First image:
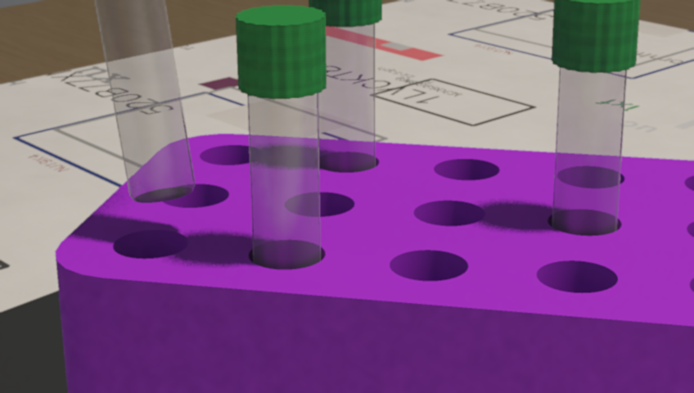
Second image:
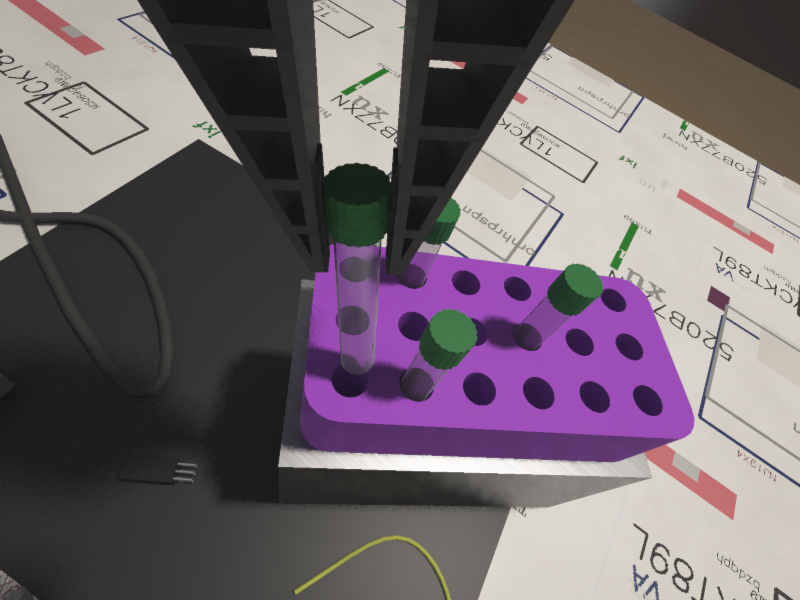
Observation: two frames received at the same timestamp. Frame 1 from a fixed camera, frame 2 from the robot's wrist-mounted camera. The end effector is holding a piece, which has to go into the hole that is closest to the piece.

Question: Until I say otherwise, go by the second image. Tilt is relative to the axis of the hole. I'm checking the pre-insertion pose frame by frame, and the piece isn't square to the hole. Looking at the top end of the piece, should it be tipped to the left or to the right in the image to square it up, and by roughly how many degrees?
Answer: To the right, about 9°

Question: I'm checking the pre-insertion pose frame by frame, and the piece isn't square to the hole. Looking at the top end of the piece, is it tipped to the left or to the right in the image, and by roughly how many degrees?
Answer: To the left, about 9°

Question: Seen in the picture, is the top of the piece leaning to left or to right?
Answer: left

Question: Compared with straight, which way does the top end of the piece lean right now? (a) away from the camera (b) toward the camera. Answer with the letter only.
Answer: a

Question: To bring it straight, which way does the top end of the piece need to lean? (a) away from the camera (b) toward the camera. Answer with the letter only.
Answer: b

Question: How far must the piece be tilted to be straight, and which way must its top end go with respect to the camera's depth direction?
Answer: 3 degrees, top end toward the camera

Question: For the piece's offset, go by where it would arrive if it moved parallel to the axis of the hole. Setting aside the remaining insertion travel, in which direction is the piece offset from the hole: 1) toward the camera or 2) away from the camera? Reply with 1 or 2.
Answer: 2

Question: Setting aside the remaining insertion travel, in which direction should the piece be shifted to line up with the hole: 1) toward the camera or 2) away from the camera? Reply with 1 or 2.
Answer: 1

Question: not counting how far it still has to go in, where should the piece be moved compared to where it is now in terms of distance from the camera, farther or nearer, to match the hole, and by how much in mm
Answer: nearer, 4 mm
